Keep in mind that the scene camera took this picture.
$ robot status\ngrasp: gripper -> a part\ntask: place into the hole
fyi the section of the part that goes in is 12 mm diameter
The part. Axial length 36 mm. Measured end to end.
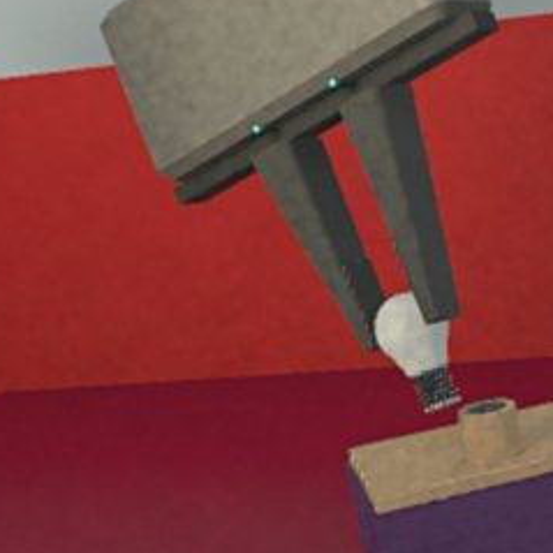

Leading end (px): [443, 406]
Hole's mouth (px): [486, 408]
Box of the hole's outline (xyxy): [465, 401, 506, 414]
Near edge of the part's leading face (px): [441, 405]
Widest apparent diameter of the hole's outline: 41 px
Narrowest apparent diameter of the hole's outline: 11 px
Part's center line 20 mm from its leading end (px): [418, 344]
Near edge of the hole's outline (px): [487, 413]
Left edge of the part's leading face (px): [425, 412]
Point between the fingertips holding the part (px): [414, 334]
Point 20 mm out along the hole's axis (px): [474, 346]
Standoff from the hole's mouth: 5.1 mm
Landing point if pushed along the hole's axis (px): [446, 422]
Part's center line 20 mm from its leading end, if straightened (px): [430, 342]

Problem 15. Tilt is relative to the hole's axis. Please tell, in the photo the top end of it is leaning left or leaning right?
left

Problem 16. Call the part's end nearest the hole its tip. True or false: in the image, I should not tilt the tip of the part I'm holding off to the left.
False

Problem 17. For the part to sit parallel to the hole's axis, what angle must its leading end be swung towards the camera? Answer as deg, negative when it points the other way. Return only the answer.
-18

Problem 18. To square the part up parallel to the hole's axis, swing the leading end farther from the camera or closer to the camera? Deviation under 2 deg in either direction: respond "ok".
Farther

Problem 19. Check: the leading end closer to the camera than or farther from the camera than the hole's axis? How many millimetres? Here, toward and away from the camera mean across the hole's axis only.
Can't tell exactly from this view: somewhere between 13.0 mm closer and 1.0 mm closer. I'd look again from closer, or from another side.
